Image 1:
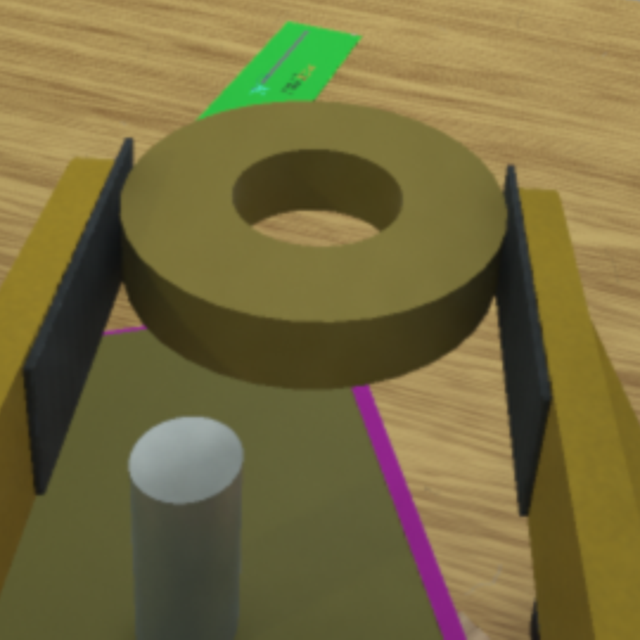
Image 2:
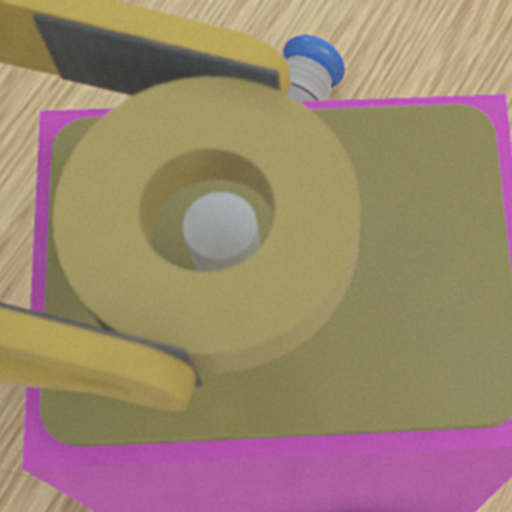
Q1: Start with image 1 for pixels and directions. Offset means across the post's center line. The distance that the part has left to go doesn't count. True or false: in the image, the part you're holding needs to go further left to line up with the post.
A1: True

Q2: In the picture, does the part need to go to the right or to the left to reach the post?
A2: It needs to go to the left.

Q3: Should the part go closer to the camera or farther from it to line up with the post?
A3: Closer

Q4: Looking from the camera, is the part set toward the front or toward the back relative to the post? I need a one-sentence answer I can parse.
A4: It is set toward the back.
